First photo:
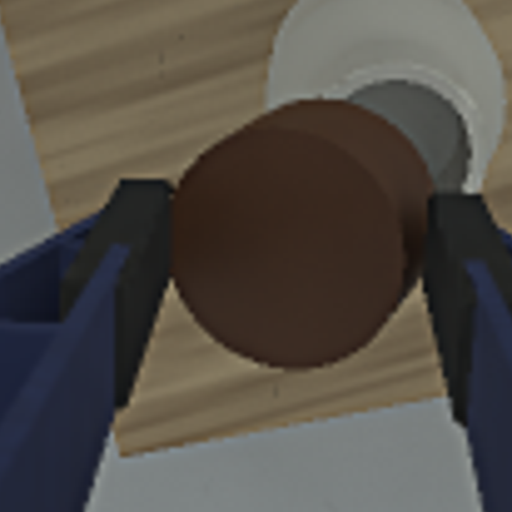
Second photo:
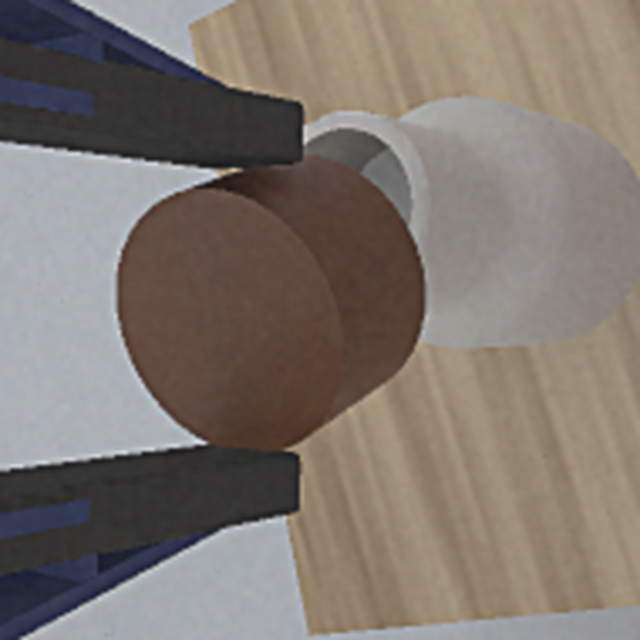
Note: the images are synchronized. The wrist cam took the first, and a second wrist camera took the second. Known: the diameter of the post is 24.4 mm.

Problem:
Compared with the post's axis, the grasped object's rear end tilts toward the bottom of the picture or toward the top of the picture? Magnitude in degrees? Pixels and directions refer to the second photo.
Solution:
17 degrees down
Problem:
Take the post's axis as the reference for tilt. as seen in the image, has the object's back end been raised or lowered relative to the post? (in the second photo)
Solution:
it's been lowered.
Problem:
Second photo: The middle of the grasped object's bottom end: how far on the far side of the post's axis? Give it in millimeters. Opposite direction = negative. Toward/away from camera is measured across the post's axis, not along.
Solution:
-5.1
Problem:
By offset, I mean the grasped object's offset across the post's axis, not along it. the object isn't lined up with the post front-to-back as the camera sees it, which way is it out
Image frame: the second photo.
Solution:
forward, toward the camera
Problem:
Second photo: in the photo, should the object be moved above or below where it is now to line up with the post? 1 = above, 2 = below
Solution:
1
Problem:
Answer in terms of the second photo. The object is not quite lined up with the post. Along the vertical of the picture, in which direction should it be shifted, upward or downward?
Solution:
Upward
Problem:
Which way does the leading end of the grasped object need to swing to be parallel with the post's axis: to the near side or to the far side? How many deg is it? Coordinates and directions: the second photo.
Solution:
2 degrees to the near side
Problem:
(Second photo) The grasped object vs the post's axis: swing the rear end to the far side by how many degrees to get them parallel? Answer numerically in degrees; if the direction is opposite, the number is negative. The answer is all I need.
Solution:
2
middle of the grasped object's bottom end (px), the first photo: x=326, y=211
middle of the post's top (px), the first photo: x=394, y=155
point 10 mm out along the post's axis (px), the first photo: x=398, y=174
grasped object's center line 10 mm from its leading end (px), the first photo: x=301, y=233
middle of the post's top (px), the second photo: x=340, y=209
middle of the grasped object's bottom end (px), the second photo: x=312, y=277
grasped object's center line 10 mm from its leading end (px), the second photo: x=263, y=303
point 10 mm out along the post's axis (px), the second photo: x=294, y=204
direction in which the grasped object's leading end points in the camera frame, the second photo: [0.60, -0.29, 0.75]
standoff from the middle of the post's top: 12.6 mm
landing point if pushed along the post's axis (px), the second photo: x=370, y=279
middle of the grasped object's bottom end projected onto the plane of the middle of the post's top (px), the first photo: x=326, y=185
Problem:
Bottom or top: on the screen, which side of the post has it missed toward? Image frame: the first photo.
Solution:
bottom
